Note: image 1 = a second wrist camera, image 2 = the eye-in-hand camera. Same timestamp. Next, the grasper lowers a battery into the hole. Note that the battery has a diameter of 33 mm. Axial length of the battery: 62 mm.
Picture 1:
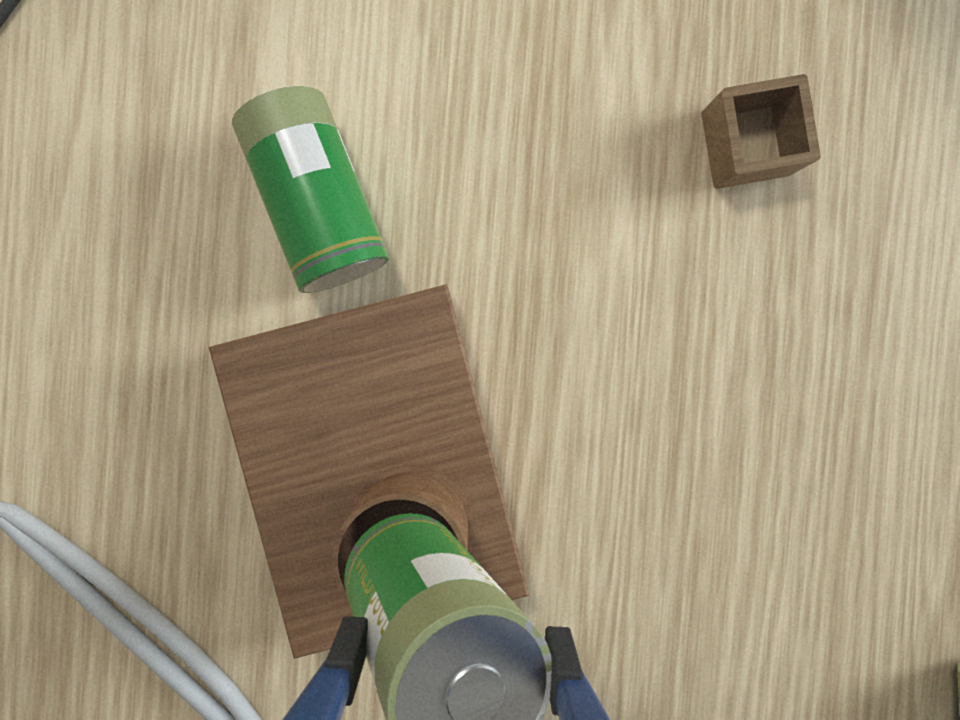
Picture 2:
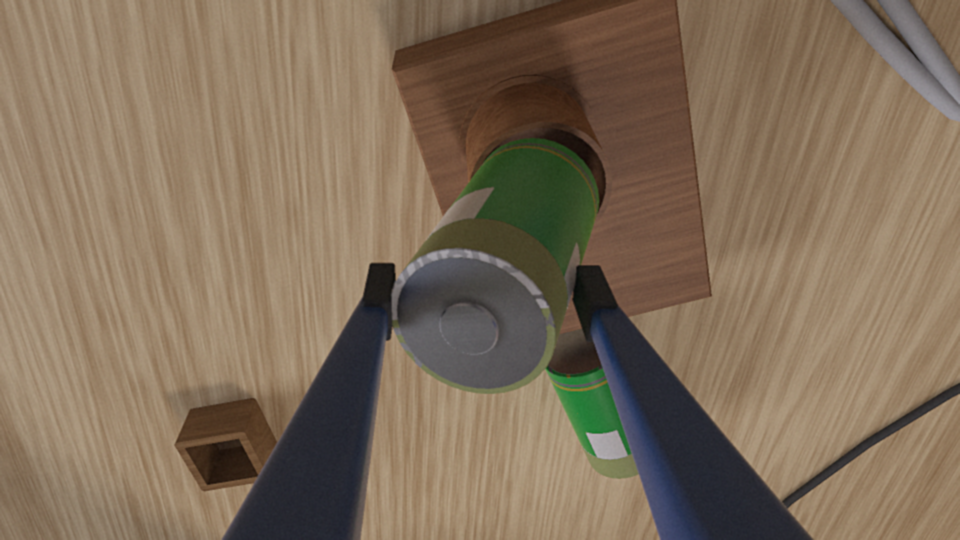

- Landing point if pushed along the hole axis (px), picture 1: (406, 564)
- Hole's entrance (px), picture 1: (399, 561)

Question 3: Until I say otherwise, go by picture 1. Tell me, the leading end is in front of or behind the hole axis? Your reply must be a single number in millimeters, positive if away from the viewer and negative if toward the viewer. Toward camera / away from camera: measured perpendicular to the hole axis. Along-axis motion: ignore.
0.3
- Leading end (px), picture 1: (404, 571)
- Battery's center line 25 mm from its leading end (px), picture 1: (426, 610)
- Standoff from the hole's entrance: 6.3 mm
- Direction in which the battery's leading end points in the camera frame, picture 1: [-0.33, -0.06, 0.94]
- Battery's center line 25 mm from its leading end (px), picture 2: (513, 241)
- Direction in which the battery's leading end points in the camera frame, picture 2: [0.27, -0.49, 0.83]
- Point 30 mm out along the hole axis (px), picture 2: (555, 246)
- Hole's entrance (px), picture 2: (540, 190)
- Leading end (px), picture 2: (535, 198)

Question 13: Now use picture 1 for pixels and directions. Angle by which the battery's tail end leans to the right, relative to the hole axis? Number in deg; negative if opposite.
18
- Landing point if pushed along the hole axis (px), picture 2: (533, 187)

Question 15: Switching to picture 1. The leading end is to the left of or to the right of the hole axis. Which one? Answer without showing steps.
Right

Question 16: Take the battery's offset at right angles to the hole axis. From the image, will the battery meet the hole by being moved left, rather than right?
Yes

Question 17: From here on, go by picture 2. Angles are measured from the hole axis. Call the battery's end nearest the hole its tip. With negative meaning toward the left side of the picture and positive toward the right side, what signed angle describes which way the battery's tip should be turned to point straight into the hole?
-17°

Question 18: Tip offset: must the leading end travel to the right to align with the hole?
Yes

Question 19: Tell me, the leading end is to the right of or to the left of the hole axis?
Left
